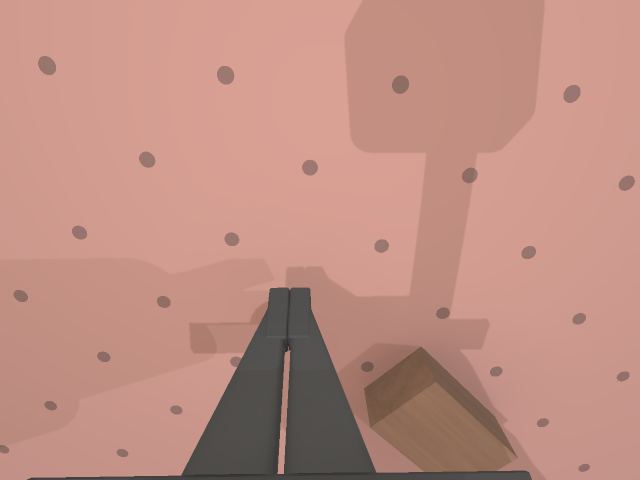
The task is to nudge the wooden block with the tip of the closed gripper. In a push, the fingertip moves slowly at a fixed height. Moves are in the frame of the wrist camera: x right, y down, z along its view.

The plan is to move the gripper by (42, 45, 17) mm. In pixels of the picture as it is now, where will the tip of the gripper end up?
(408, 408)

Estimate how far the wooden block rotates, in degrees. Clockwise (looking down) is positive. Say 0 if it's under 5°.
0
